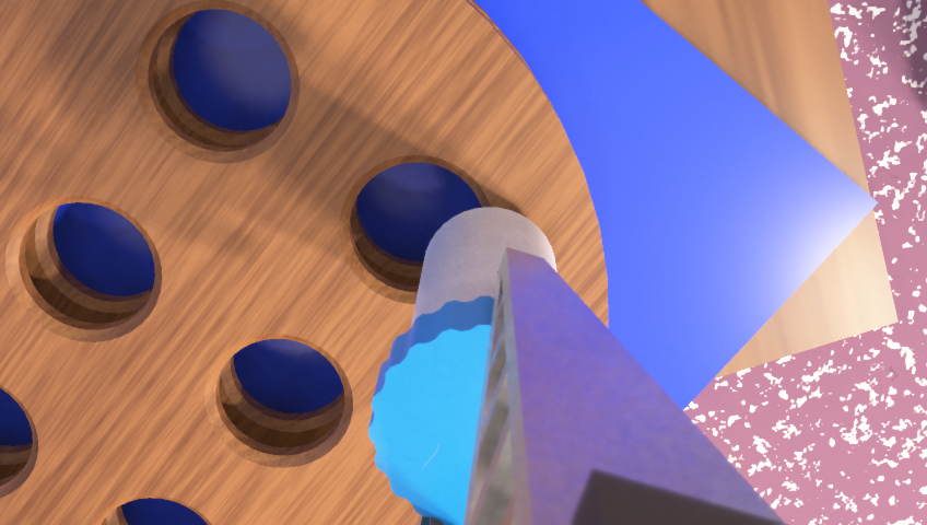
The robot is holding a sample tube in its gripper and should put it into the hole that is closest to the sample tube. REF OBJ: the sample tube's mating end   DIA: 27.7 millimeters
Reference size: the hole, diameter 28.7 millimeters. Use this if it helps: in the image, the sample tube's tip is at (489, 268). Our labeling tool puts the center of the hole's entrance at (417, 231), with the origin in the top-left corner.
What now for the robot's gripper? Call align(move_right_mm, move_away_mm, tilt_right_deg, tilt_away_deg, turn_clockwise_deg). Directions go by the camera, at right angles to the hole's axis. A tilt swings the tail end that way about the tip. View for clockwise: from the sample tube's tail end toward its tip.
align(-15.0, -7.6, 3, -1, 0)
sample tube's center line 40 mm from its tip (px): (487, 348)
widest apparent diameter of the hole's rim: 137 px
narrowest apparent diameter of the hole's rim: 130 px
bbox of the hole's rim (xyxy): [348, 164, 485, 295]
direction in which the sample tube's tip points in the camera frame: [0.03, -0.34, 0.94]
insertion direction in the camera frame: [-0.02, -0.32, 0.95]
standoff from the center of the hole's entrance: 3.2 mm
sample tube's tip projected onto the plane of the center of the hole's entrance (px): (488, 264)
